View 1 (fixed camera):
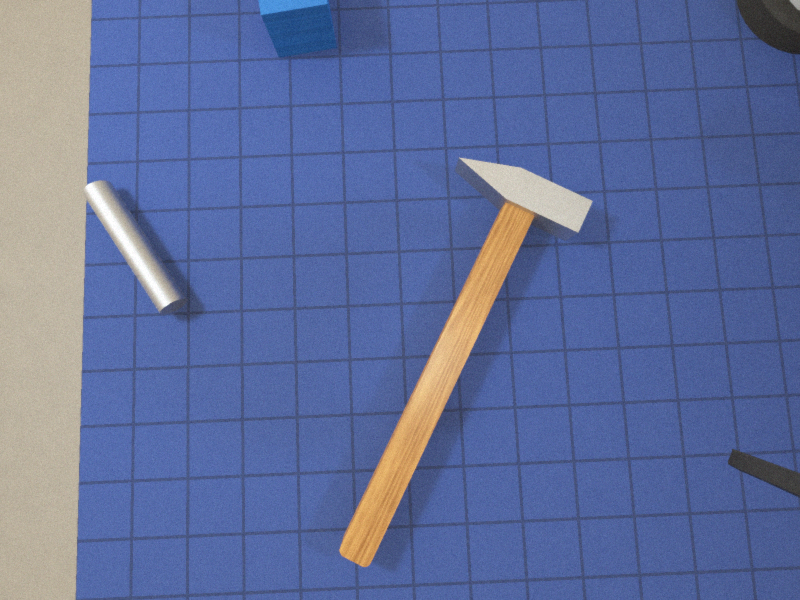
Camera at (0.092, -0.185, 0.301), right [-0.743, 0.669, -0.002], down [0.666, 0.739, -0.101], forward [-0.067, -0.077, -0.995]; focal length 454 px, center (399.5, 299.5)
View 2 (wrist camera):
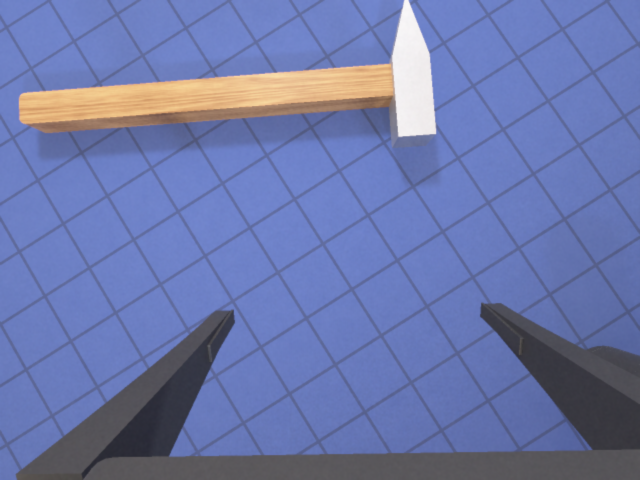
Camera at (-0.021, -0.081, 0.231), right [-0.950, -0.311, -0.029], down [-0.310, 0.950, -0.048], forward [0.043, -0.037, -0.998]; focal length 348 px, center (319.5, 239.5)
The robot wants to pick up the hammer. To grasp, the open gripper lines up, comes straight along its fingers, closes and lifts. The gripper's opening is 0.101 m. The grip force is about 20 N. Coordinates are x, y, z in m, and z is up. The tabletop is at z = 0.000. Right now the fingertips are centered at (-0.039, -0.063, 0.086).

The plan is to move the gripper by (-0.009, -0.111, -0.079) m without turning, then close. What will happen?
It's held firmly, and lifts cleanly.

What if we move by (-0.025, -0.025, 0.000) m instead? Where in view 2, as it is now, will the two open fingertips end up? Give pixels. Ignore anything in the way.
(310, 278) and (558, 271)
